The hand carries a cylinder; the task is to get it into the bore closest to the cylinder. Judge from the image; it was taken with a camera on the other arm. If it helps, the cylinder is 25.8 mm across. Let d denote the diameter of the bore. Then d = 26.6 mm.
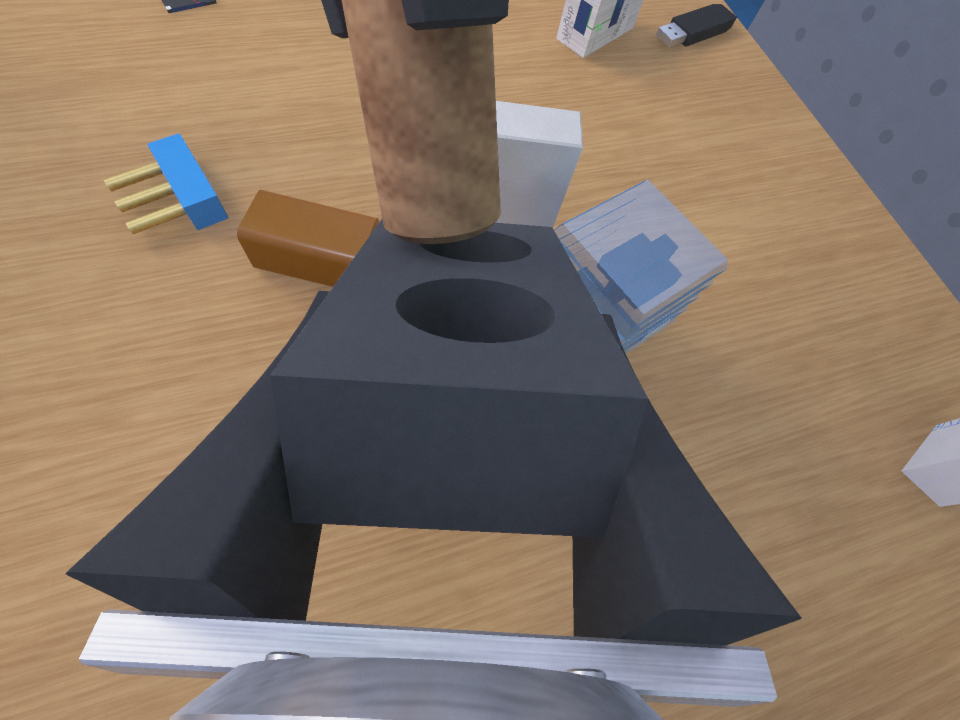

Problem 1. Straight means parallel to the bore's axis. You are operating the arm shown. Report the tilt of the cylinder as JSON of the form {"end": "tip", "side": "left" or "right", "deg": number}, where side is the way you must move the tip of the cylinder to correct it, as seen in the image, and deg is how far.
{"end": "tip", "side": "left", "deg": 9}

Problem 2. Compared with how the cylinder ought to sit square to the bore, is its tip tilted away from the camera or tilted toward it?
Away from the camera

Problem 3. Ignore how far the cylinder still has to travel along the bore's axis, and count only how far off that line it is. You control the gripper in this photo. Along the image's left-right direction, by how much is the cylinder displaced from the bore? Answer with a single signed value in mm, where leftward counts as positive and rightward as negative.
+7.6 mm

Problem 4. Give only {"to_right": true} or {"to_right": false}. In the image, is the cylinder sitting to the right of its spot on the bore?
{"to_right": false}

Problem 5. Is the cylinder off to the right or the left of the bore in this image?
The left

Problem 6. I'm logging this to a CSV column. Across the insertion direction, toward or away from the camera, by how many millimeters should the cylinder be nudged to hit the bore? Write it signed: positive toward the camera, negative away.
-3.7
